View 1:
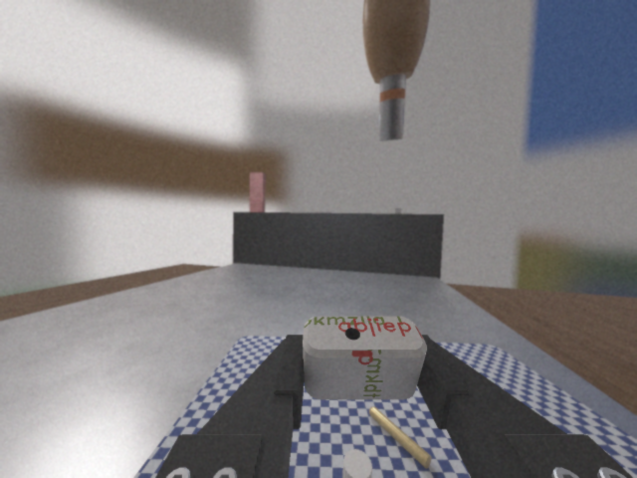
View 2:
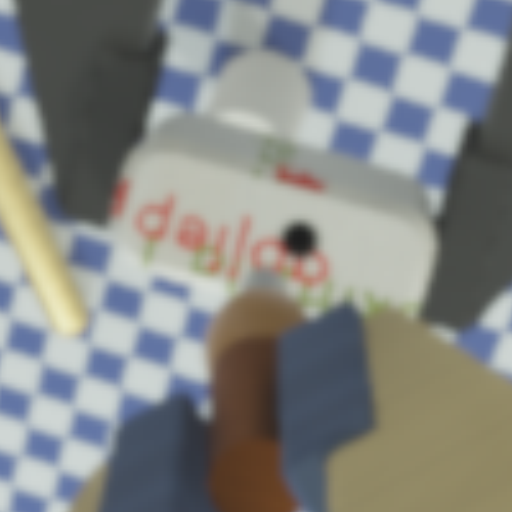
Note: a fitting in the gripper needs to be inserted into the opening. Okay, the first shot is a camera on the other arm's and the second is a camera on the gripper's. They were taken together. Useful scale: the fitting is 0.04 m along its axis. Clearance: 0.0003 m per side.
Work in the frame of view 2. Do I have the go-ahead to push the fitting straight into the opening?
No. Tilt the fitting's rear end 4 deg left and 4 deg up in the image, pivoting on its tip. Move the fitting 8 mm down in the image. Then guide it straight in.
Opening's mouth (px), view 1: [352, 333]
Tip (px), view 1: [390, 140]
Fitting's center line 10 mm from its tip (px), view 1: [393, 67]
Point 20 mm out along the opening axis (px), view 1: [357, 276]
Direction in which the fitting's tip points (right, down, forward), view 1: [0.09, 0.93, 0.36]
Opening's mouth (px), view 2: [299, 239]
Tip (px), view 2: [263, 287]
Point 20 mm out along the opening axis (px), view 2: [287, 285]
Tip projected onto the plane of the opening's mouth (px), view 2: [301, 169]
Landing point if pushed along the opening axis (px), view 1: [364, 357]

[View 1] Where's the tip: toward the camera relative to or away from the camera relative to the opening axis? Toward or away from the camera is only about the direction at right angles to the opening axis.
Toward

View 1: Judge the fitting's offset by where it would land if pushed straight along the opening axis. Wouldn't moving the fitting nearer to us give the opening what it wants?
No
